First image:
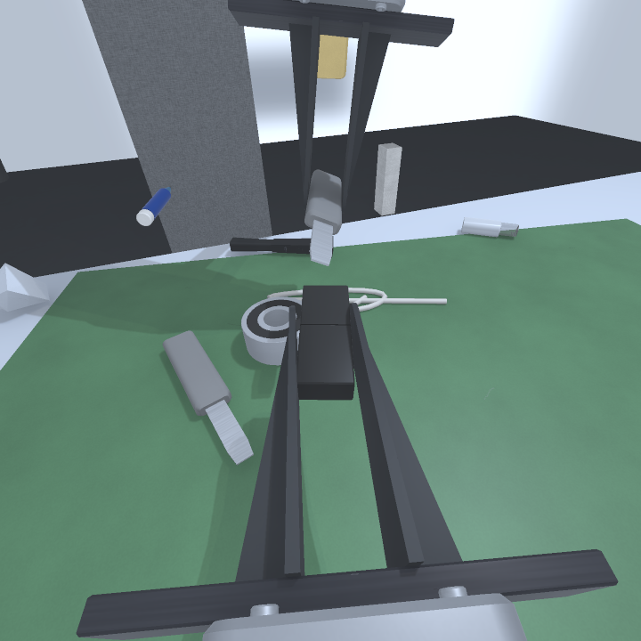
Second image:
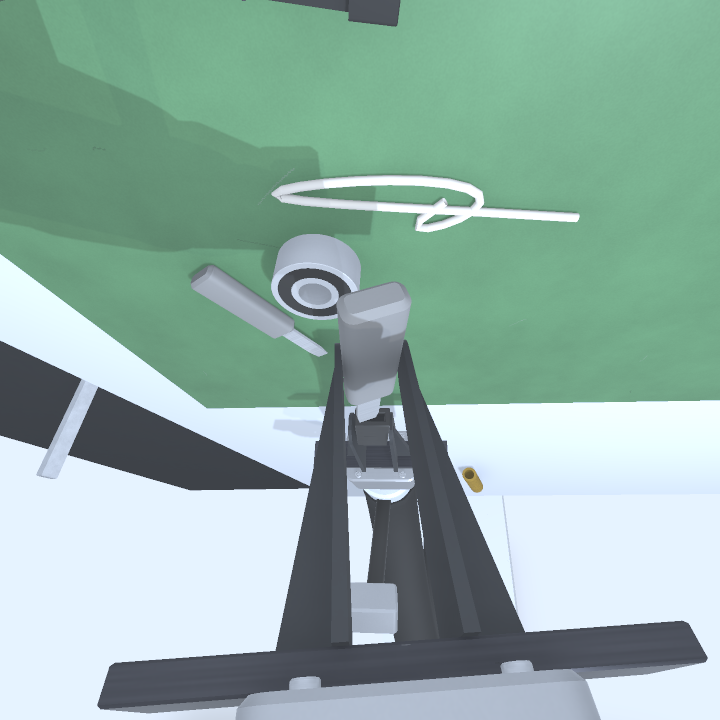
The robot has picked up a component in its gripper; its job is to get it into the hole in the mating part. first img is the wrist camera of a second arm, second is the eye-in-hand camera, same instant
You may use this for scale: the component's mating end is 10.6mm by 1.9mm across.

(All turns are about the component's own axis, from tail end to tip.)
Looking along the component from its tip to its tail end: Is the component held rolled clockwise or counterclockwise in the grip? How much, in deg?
16° clockwise
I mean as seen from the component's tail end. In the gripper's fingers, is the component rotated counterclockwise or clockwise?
Counterclockwise
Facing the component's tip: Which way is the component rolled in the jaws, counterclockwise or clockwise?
Clockwise
